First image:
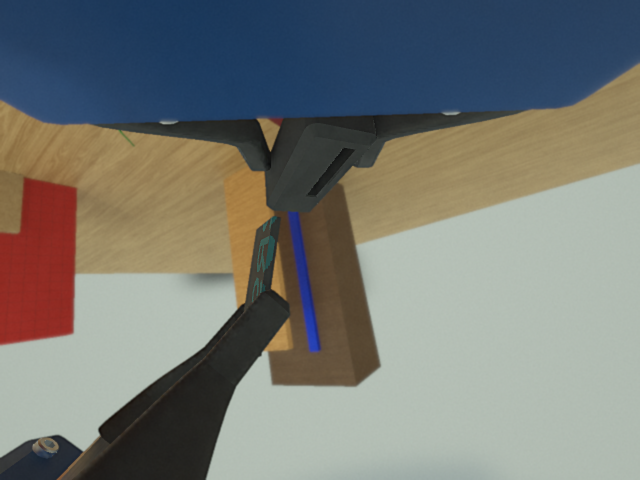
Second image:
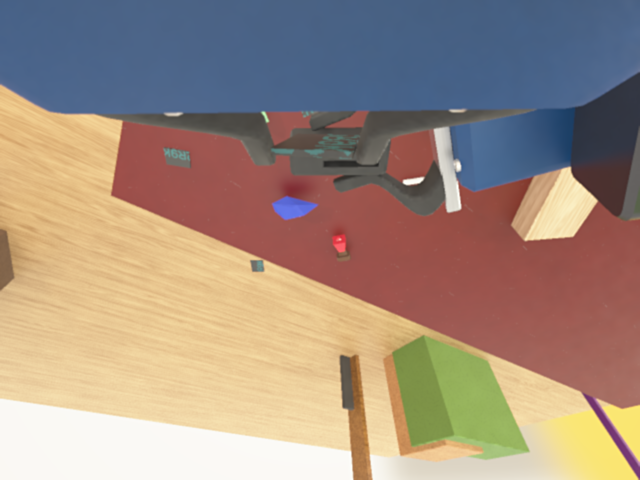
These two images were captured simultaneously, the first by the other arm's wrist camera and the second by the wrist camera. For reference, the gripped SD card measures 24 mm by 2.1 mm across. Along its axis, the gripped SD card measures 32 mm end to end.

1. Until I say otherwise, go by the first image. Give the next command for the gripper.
Tilt the gripped SD card's tail end 12 deg right and 8 deg to the near side, pivoting on its leading end. Shift the gripped SD card 17.8 mm right and 5.4 mm to the near side. Then push it straight in.

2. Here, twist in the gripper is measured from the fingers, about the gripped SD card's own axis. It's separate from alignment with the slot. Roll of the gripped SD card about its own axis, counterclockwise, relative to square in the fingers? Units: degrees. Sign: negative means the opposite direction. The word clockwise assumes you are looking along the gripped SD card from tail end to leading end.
-1
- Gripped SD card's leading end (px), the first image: (266, 223)
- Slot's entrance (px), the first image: (328, 176)
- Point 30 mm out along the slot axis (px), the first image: (341, 287)
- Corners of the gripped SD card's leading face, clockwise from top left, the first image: (256, 228), (272, 215), (281, 217), (262, 229)
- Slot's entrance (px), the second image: (351, 164)
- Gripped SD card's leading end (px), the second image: (327, 137)
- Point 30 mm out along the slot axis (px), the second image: (360, 195)
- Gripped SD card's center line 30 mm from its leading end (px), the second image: (312, 152)
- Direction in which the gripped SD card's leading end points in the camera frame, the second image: [0.19, -0.48, 0.86]
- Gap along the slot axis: 10.3 mm
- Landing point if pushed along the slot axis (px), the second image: (326, 129)
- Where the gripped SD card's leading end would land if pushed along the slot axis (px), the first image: (265, 190)

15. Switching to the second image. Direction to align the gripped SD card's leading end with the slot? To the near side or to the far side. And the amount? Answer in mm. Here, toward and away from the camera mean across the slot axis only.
Far side, 17.2 mm

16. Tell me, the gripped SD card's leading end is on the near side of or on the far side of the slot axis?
Near side

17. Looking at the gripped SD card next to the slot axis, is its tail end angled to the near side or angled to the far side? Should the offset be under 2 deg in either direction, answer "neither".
Near side
